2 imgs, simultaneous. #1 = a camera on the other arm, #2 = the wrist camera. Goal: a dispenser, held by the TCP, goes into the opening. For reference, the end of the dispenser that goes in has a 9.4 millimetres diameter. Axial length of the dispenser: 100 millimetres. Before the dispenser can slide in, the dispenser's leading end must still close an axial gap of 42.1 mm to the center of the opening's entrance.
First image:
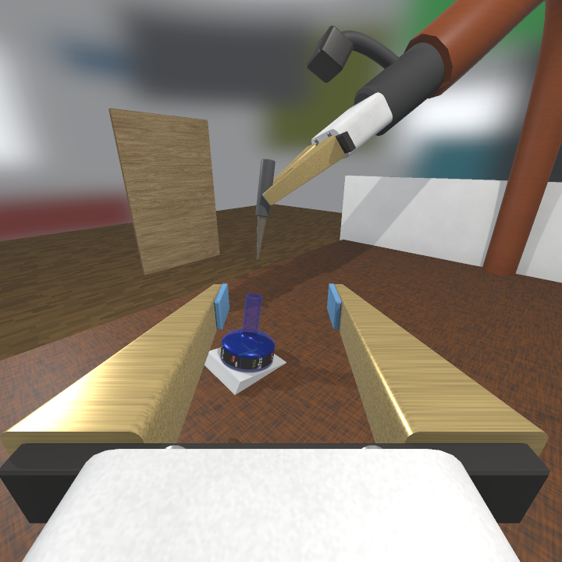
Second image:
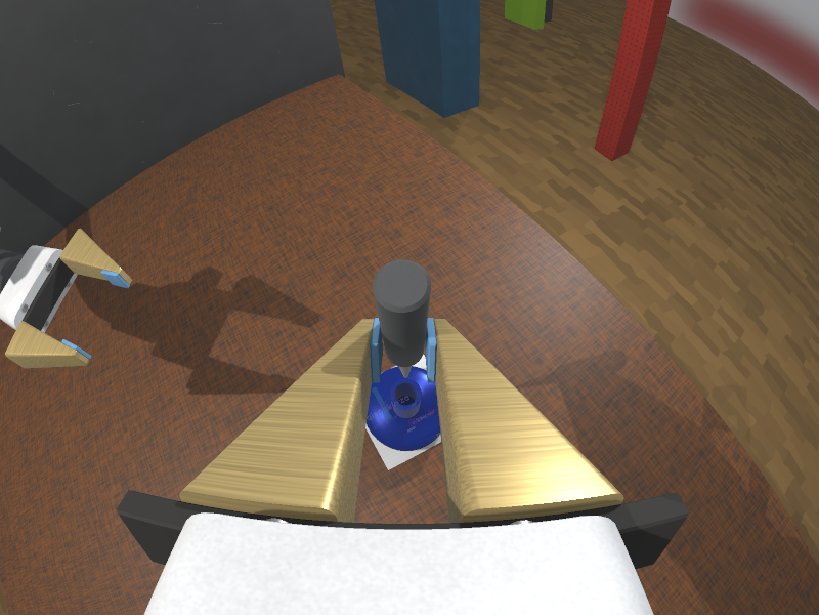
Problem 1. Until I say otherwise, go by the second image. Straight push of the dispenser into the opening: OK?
Yes. It's lined up and straight, so guide it straight in.
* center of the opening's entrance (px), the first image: (254, 295)
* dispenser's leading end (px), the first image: (257, 258)
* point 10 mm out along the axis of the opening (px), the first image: (255, 287)
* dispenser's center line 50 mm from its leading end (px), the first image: (262, 211)
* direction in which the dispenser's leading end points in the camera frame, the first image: [-0.13, 0.95, 0.28]
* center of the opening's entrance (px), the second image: (405, 394)
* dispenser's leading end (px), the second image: (405, 376)
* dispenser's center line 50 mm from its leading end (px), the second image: (404, 345)
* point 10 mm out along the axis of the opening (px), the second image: (405, 391)
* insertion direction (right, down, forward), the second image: [0.00, 0.36, 0.93]
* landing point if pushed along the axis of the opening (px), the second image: (406, 391)
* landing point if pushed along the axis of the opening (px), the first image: (253, 295)
